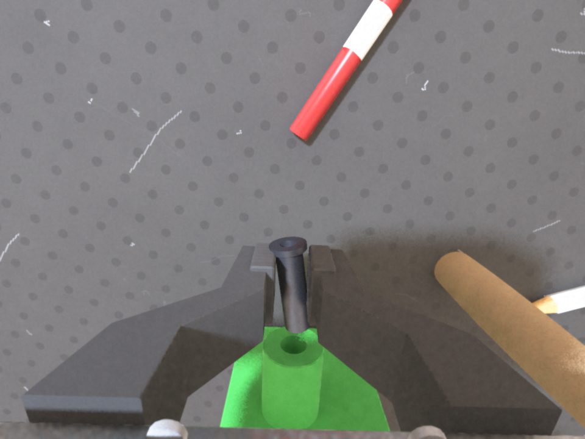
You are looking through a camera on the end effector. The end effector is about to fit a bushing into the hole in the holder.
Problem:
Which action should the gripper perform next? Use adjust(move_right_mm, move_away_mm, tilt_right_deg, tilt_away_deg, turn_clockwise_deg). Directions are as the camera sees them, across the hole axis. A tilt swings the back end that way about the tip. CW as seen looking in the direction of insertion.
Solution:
adjust(-1.1, 2.4, 9, 1, 0)
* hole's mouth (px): (293, 344)
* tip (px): (297, 324)
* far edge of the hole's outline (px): (294, 335)
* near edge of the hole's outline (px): (292, 354)
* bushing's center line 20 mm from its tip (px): (291, 272)
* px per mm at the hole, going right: 2.7
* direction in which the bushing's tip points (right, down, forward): [0.11, 0.95, 0.30]
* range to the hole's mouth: 12.2 cm
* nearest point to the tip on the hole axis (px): (294, 320)
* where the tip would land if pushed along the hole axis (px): (296, 349)
